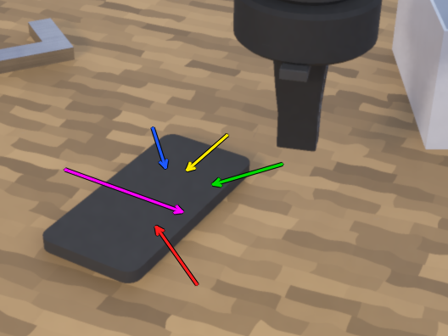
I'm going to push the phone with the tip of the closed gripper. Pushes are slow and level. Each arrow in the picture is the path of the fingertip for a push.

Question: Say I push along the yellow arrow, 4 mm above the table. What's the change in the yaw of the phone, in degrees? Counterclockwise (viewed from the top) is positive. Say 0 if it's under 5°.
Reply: 0
